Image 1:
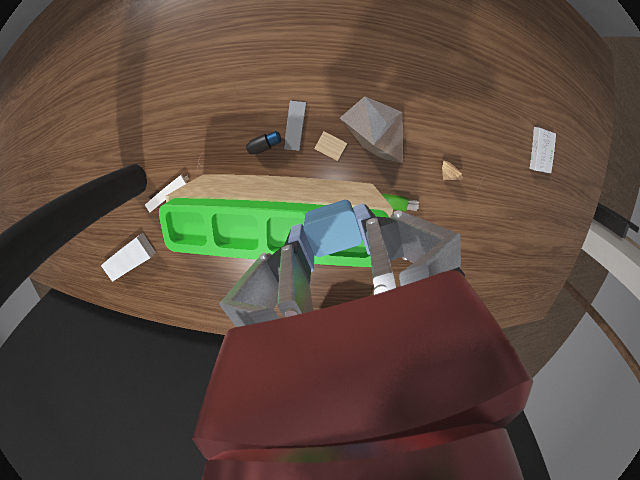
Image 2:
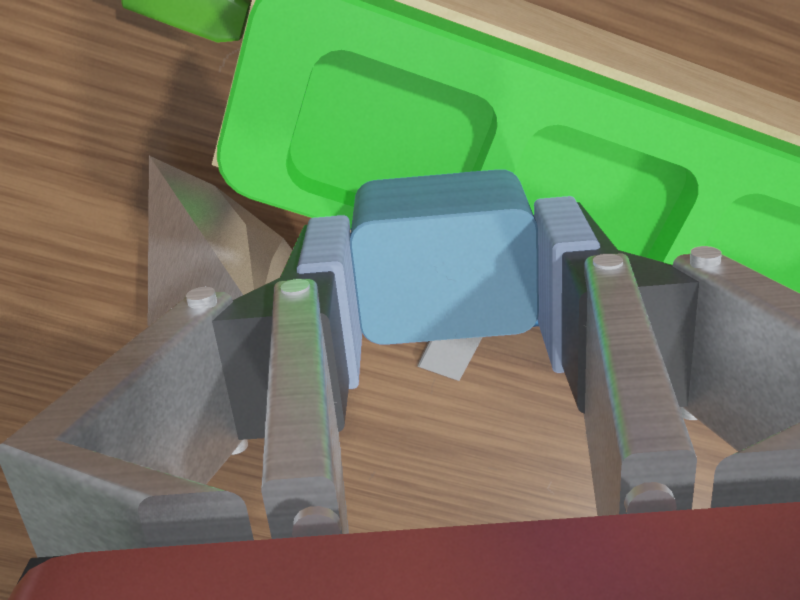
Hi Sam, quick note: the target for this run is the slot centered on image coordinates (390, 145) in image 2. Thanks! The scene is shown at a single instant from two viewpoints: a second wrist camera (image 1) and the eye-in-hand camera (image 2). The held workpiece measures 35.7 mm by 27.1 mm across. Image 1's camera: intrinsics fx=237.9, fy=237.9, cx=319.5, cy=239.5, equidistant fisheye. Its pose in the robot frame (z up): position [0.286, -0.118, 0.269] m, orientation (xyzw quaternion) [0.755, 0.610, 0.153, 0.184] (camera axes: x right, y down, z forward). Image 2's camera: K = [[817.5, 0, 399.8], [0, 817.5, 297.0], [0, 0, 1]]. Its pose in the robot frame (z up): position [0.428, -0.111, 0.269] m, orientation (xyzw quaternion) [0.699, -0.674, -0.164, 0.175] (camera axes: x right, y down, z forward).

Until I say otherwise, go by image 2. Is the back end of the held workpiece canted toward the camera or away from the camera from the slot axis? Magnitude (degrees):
0.0°
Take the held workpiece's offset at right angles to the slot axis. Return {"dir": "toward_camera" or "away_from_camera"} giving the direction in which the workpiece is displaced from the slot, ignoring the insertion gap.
{"dir": "away_from_camera"}
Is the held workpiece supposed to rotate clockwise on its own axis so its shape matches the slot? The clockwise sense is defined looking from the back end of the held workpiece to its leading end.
yes
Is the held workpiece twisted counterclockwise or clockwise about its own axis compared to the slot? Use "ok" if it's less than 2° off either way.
counterclockwise
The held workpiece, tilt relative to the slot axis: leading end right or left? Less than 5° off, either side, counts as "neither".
neither
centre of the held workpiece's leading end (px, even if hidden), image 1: (331, 221)
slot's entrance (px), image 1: (350, 240)
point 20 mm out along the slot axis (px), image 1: (353, 253)
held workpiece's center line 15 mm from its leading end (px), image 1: (332, 229)
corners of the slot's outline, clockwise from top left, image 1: (327, 220), (378, 224), (371, 258), (323, 255)
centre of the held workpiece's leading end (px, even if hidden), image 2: (440, 232)
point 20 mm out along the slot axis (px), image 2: (390, 177)
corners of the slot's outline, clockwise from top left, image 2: (319, 40), (507, 105), (453, 238), (278, 183)
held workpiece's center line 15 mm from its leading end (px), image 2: (444, 261)
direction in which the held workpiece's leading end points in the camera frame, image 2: [-0.01, -0.47, 0.89]
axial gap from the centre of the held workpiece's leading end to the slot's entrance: 0 mm
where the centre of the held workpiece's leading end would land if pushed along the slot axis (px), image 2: (440, 232)
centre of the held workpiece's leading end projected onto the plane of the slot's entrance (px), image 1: (331, 221)
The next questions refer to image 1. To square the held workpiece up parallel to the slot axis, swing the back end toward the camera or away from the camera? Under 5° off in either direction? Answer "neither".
neither
